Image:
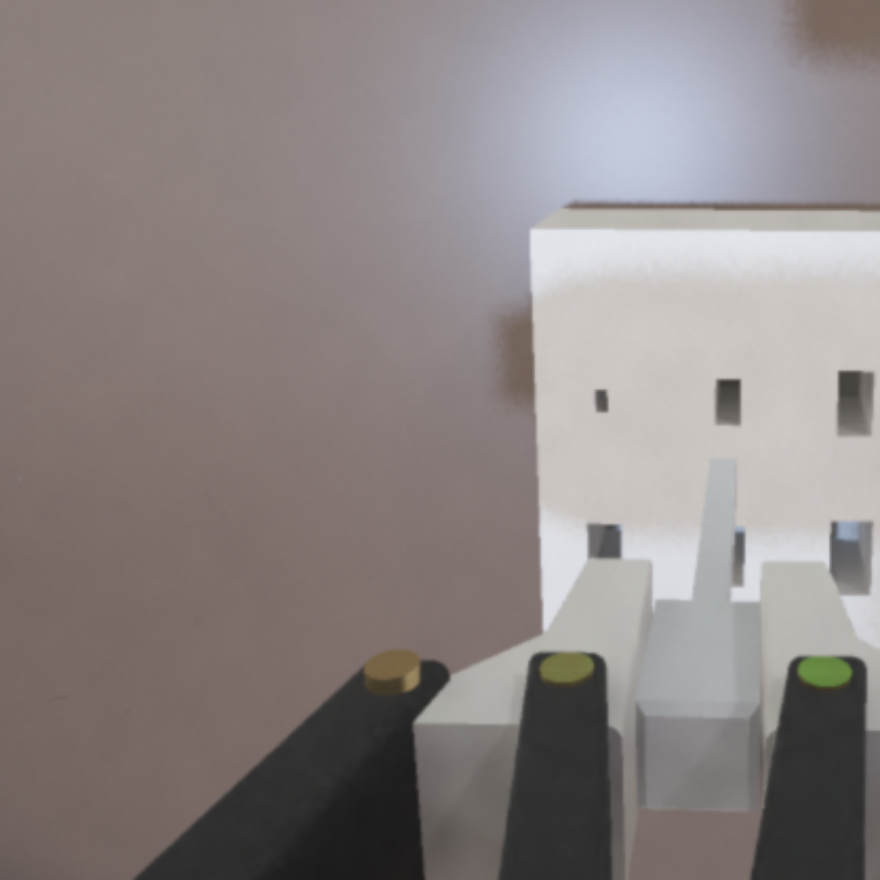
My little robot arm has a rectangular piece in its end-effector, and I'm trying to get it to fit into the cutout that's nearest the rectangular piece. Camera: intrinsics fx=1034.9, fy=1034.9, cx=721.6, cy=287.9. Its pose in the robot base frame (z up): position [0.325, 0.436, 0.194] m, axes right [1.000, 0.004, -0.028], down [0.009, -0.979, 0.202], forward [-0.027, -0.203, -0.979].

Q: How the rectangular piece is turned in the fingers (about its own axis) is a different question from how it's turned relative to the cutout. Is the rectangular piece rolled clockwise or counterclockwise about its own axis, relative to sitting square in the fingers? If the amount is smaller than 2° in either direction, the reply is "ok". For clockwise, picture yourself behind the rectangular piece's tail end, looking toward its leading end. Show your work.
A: Across its leading end, its midline runs from (710, 483) to (736, 483)
Square in the fingers, that would run from (710, 483) to (736, 483)
So it's rolled about 0°
Answer: ok

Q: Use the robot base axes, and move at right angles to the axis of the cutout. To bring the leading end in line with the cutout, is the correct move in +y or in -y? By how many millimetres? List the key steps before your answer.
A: Move right ≈ -0.2 mm, along [1.00, -0.06, 0.00]
Move away from the camera ≈ -4.7 mm, along [-0.06, -1.00, 0.00]
y: -0.2 × -0.06 + -4.7 × -1.0 = 4.7 mm
Answer: +y, 4.7 mm

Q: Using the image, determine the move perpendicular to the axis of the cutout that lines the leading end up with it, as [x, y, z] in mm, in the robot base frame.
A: [0.1, 4.7, 0.0]

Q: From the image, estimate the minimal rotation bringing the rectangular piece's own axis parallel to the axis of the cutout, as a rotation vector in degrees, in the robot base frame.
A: [0, 1, 0]

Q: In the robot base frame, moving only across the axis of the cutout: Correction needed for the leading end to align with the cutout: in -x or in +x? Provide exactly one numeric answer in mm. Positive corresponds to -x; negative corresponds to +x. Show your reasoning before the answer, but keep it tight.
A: Move right ≈ -0.2 mm, along [1.00, -0.06, 0.00]
Move away from the camera ≈ -4.7 mm, along [-0.06, -1.00, 0.00]
x: -0.2 × 1.0 + -4.7 × -0.06 = 0.1 mm
Answer: -0.1

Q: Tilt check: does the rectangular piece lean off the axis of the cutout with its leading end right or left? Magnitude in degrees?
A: Right, 1°

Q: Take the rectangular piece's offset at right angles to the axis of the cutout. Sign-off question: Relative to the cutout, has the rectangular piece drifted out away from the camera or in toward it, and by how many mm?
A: Out away from the camera, 4.7 mm

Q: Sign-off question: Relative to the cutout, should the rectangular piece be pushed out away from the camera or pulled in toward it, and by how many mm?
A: In toward the camera, 4.7 mm

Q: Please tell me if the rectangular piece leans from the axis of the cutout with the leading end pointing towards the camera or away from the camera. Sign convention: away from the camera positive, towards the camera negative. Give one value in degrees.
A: 0

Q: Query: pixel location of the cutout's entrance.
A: (728, 402)

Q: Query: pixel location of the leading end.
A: (723, 483)

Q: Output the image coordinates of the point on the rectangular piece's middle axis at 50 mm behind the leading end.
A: (706, 660)

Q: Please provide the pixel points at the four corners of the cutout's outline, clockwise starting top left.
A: (715, 378), (741, 379), (740, 425), (715, 425)

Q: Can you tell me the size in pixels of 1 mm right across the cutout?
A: 5.5

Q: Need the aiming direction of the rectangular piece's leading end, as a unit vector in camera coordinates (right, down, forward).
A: [0.04, -0.21, 0.98]

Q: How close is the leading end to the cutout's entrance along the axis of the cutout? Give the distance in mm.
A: 26.6 mm

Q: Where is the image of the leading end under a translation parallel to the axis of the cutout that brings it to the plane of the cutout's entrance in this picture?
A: (727, 427)
